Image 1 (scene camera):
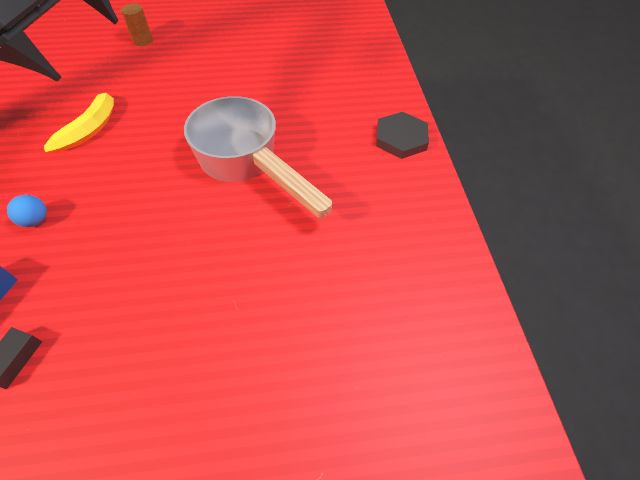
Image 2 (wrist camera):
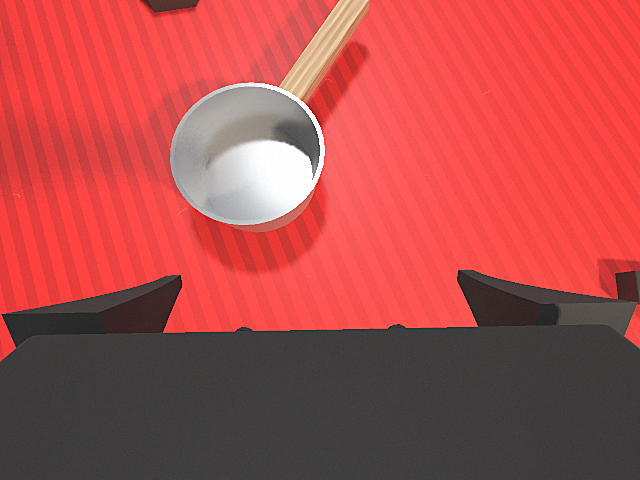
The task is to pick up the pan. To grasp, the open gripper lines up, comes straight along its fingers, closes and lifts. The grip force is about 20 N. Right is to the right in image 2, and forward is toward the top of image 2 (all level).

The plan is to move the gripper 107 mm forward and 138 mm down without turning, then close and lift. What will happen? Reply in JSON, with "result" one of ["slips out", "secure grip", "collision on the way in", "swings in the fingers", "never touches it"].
{"result": "swings in the fingers"}

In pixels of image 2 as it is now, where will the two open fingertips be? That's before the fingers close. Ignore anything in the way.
(258, 167) and (381, 165)

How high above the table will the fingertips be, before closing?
35 mm
